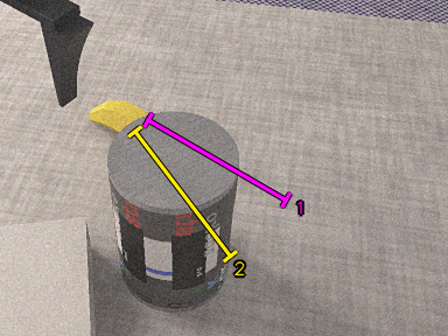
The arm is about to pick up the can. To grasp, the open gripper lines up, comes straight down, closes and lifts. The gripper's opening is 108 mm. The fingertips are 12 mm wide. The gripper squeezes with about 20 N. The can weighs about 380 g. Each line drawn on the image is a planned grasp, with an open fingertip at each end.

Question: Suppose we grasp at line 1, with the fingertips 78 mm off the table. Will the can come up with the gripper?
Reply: No
